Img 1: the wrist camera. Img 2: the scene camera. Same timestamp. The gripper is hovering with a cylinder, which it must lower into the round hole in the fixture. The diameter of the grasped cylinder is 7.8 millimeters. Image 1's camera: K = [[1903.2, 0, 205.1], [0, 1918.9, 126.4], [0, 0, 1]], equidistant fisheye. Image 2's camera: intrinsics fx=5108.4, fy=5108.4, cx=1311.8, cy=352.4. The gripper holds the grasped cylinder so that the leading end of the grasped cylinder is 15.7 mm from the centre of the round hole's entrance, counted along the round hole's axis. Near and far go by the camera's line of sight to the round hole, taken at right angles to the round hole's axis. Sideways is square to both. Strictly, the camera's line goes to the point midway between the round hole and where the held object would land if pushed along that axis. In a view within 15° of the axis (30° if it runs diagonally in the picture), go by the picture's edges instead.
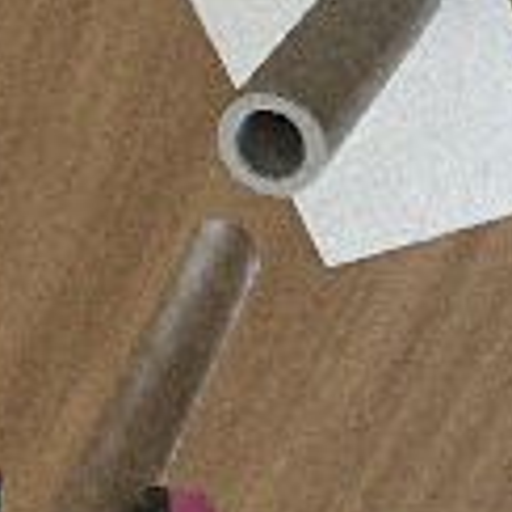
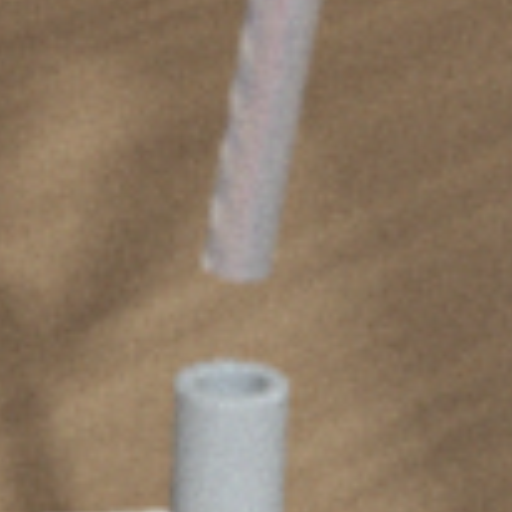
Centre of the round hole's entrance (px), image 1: x=269, y=144
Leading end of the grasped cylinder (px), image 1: x=223, y=252
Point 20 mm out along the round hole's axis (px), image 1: x=198, y=233
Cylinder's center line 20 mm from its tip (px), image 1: x=169, y=365
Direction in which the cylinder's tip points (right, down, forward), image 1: [0.26, -0.47, 0.85]
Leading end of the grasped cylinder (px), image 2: x=236, y=266
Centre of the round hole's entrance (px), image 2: x=231, y=380
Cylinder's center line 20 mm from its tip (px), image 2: x=265, y=103
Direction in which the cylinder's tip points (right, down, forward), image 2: [-0.24, 0.89, 0.38]
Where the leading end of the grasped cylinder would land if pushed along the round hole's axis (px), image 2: x=230, y=395
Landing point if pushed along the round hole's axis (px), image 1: x=277, y=182
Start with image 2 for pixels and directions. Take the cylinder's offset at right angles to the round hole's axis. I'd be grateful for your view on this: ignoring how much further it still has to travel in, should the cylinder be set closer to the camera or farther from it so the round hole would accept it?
farther
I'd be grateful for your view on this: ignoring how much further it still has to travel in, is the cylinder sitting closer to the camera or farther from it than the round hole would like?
closer
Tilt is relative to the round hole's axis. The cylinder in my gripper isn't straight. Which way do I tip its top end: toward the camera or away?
Away from the camera.
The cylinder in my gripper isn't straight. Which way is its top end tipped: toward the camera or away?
Toward the camera.
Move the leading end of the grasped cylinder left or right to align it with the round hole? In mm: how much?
0 mm
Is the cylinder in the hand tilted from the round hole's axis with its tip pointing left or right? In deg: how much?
Left, 6.9 deg
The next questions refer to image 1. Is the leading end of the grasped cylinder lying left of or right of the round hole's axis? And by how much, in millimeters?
Right, 3 mm
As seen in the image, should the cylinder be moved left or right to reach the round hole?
Left
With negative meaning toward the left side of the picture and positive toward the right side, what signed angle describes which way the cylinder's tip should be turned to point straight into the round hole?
+7.0°
